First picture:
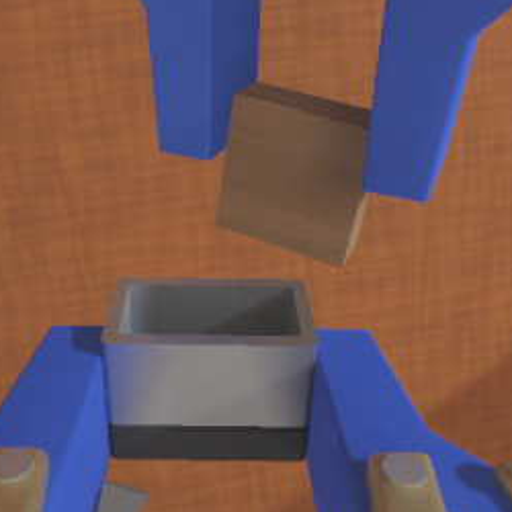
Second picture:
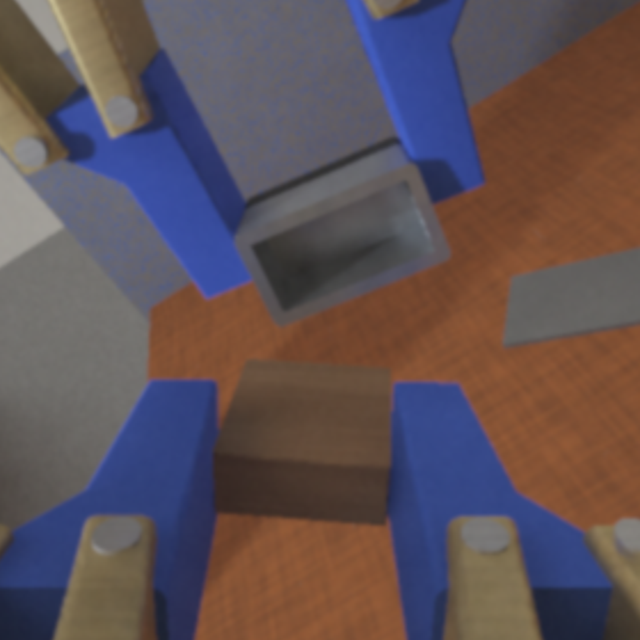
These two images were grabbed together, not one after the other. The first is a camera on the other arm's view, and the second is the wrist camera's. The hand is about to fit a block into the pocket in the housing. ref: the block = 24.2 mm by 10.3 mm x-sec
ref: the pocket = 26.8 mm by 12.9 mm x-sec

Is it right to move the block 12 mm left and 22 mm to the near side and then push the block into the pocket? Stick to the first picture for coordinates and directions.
No. Tilt the block's back end 6° left, pivoting on its leading end. Twist it 25° counterclockwise, as seen from its back end. Then make that move, and push it straight in.
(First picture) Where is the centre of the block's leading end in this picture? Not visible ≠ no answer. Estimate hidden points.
(285, 235)
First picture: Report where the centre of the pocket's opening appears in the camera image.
(210, 308)
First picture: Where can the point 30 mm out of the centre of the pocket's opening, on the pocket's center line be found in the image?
(212, 125)
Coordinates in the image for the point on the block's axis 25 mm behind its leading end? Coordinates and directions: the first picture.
(311, 105)
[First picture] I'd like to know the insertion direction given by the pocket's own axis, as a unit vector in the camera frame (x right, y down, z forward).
[-0.02, 0.90, 0.43]
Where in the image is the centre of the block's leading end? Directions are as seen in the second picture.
(317, 388)
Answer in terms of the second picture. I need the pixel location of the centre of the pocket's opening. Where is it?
(343, 248)
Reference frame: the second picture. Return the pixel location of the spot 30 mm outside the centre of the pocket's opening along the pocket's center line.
(353, 330)
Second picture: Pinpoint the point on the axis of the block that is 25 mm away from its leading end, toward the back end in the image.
(300, 489)
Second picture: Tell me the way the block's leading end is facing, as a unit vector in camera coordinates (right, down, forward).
[0.07, -0.36, 0.93]
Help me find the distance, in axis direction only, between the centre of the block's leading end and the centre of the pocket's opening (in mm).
2 mm
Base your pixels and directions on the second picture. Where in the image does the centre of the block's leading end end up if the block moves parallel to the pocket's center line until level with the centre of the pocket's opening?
(317, 384)
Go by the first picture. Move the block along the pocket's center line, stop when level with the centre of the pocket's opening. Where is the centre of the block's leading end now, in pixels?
(285, 242)
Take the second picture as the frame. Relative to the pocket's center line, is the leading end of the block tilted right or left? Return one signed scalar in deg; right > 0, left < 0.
6
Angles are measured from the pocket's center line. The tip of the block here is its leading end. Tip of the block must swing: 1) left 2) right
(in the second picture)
1
